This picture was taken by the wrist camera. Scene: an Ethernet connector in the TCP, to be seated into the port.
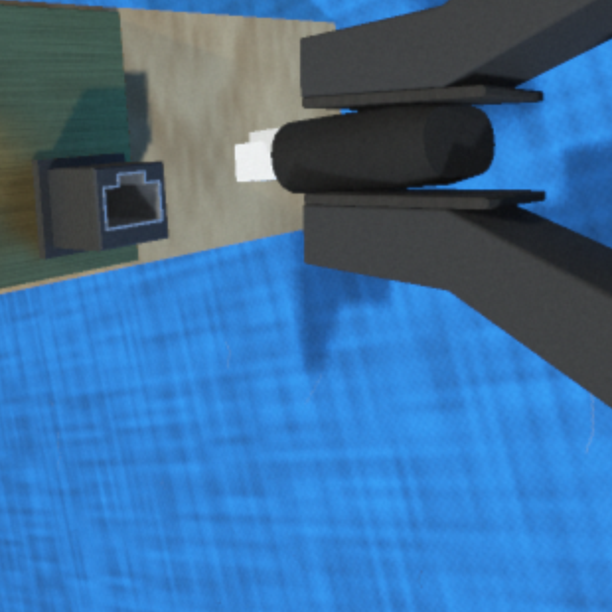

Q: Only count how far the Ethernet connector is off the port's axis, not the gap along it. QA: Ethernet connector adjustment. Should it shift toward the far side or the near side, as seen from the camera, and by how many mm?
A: Near side, 9 mm
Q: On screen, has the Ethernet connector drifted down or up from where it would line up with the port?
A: Up
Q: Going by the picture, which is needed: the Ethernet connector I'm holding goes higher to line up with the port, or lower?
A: lower
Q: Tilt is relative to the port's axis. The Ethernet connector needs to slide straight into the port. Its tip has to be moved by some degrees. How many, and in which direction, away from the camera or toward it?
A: 9.4 degrees, toward the camera.
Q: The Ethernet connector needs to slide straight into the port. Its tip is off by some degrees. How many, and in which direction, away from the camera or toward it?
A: 9.4 degrees, away from the camera.
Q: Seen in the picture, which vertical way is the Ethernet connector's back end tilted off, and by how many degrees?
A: Up, 2.3°
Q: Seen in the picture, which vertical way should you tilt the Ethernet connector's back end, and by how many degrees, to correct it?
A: Down, 2.3°
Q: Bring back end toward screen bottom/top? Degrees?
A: Toward screen bottom, 2.3°
